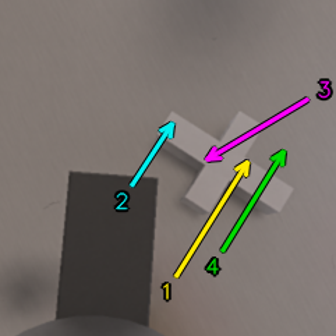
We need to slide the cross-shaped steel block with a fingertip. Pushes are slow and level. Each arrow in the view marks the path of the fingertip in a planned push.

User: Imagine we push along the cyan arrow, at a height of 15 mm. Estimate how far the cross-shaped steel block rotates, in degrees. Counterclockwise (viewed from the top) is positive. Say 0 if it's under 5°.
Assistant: -25
